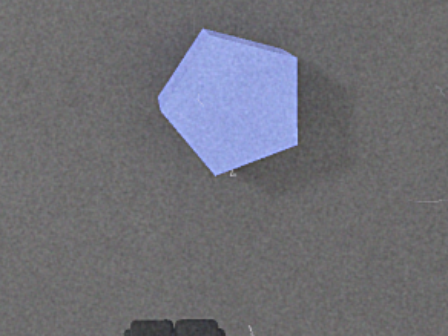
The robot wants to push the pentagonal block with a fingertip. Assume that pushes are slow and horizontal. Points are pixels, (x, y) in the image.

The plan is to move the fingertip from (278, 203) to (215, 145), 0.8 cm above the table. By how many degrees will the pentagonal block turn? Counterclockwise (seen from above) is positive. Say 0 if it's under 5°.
-24
